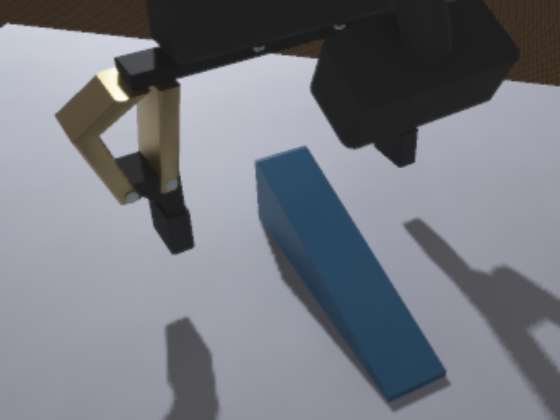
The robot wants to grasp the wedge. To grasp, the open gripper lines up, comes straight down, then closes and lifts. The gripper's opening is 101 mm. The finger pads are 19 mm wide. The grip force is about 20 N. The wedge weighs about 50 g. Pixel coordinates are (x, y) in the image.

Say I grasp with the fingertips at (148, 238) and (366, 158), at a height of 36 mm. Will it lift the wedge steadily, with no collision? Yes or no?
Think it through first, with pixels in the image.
Way in: clear.
Between the pads: nothing. They close 6 mm short of it.
Answer: No
